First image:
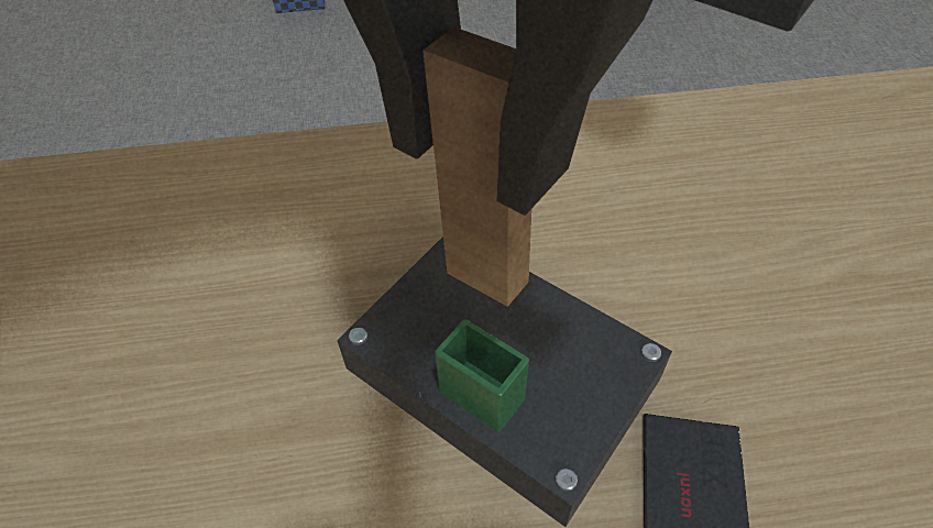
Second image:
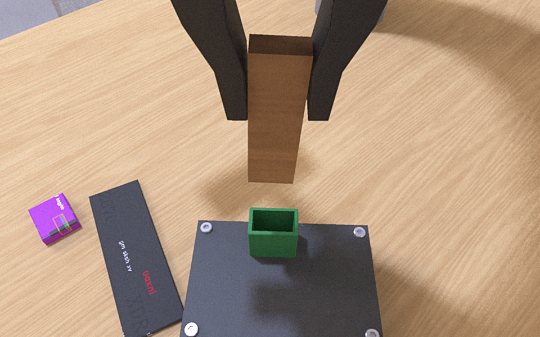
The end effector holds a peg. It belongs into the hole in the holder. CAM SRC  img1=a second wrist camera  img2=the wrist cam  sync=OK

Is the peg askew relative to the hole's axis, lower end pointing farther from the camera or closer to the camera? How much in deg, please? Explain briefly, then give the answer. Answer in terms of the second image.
If it were straight, the peg would be seen about 37° from end-on
It's seen about 36° from end-on
Its upper end leans 37 - 36 = 1° closer to the camera, so its lower end points farther from the camera
Answer: 1° farther
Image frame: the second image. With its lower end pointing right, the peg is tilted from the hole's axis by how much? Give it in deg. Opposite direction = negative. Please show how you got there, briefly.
Lower end at (270, 173)
50 mm back along its center line: (277, 81)
If it were straight, that would be at (272, 80)
The difference has a component of 5.4 px right
At about 3.11 px/mm, that's 5.4 / 3.11 = 1.7 mm
Its upper end leans asin(1.7 / 50) = 2° that way, so its lower end points left
Answer: -2
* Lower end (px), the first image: (487, 277)
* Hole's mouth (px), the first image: (481, 355)
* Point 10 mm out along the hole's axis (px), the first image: (481, 337)
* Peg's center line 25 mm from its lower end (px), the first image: (485, 207)
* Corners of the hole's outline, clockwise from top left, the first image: (465, 324), (522, 359), (498, 388), (441, 350)
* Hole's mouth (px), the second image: (273, 220)
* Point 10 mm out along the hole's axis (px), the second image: (273, 210)
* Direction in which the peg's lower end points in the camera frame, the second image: [-0.04, 0.60, 0.80]
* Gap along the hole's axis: 39.8 mm
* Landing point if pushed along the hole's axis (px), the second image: (269, 221)
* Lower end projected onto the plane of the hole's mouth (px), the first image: (487, 357)
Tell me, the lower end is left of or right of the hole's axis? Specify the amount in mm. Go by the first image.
1.7 mm right
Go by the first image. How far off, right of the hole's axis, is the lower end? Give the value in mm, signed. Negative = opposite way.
1.7
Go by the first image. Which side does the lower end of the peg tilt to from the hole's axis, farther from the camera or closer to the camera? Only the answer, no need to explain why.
Closer
